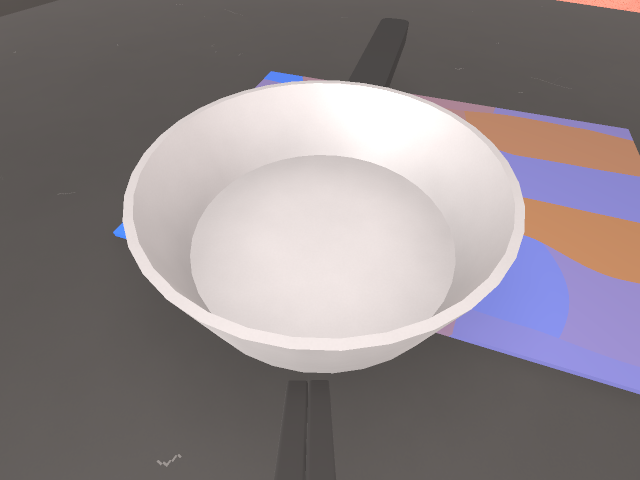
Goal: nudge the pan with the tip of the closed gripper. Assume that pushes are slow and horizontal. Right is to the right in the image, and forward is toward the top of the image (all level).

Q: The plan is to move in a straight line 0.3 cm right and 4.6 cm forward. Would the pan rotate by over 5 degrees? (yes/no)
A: no

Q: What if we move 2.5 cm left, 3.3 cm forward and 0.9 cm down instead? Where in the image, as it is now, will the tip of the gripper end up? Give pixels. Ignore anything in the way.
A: [241, 315]

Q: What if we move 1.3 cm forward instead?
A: [309, 363]
